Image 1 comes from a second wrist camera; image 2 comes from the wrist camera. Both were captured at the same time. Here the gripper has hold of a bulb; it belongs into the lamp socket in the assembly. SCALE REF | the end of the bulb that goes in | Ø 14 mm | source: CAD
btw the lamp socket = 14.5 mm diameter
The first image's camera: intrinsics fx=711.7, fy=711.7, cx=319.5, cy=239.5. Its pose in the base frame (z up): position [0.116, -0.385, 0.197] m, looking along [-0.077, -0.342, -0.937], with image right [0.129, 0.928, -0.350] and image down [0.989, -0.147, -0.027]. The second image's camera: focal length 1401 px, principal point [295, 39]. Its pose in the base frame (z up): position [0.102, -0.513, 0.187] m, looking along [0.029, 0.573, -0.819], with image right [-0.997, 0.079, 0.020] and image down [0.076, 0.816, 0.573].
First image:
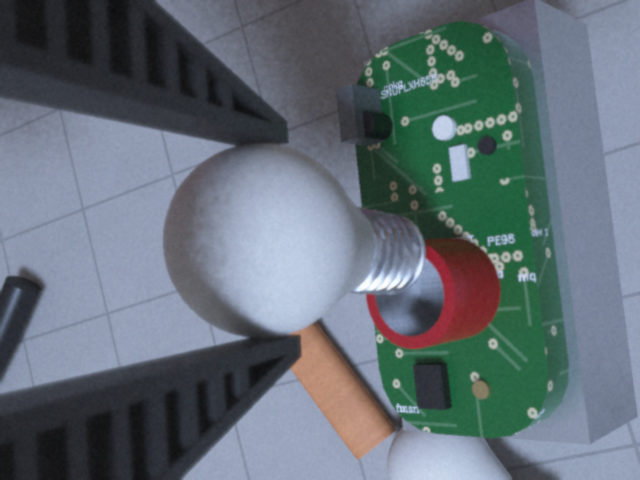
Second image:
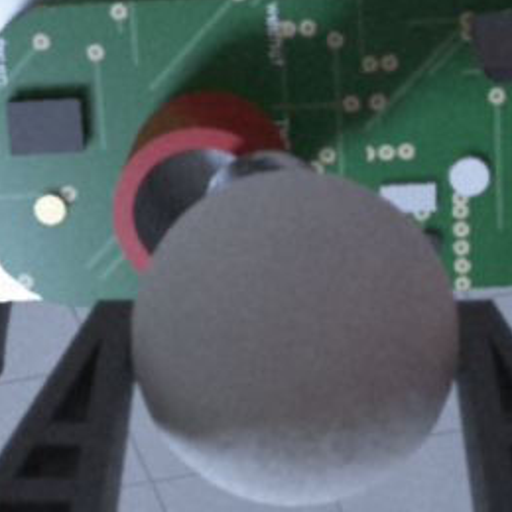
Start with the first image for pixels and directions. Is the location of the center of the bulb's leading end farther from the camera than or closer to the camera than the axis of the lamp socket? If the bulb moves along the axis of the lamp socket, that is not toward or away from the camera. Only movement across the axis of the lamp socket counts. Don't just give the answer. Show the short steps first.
The first image: leading end at [394, 254], lamp socket at [408, 294]
The second image: leading end at [266, 211], lamp socket at [200, 213]
Let g be the gap along the axis, d the offset away from the first image's camera, and s the offset downward in the first image
s ≈ -7.0 mm
In the first image it looks 1.4 mm out along the axis: 0.59 g + 0.81 d + 0.04 s = 1.4
In the second image it looks -1.5 mm out along the axis: 0.34 g - 0.91 d + 0.22 s = -1.5
Solving: g = 1.9 mm, d = 0.7 mm
So: farther
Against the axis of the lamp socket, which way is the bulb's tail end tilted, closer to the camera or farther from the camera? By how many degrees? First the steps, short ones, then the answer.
Leading end at [394, 254]
30 mm back along its center line: [264, 240]
If it were straight, that would be at [265, 262]
The difference has a component of 0.1 px closer to the camera
At about 4.88 px/mm, that's 0.1 / 4.88 = 0.0 mm
Its tail end leans asin(0.0 / 30) = 0° that way
So: 0 degrees
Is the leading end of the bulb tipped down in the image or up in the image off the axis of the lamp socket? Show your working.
Leading end at [394, 254]
30 mm back along its center line: [264, 240]
If it were straight, that would be at [265, 262]
The difference has a component of 21.3 px up in the image
At about 7.13 px/mm, that's 21.3 / 7.13 = 3.0 mm
Its tail end leans asin(3.0 / 30) = 6° that way, so its leading end points down in the image
So: down
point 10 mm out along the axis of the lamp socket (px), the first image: [371, 299]
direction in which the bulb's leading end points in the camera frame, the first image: [0.68, 0.08, 0.73]
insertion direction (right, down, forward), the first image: [0.68, -0.02, 0.73]
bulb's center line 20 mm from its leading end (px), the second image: [283, 285]
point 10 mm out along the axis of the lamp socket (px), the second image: [193, 248]
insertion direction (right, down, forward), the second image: [0.00, -0.22, 0.98]
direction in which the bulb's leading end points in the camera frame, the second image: [-0.10, -0.21, 0.97]
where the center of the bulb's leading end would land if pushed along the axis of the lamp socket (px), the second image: [266, 205]
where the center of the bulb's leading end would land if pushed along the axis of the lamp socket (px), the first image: [400, 254]
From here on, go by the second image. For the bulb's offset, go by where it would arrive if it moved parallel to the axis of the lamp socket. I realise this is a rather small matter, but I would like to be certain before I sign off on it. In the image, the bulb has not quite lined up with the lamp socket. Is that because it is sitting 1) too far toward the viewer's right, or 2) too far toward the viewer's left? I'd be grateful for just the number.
1
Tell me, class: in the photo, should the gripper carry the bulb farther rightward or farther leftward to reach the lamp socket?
It should carry it farther leftward.
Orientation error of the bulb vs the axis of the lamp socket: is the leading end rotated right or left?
left
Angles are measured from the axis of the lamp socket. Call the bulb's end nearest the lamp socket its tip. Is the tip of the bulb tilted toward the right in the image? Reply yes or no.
no
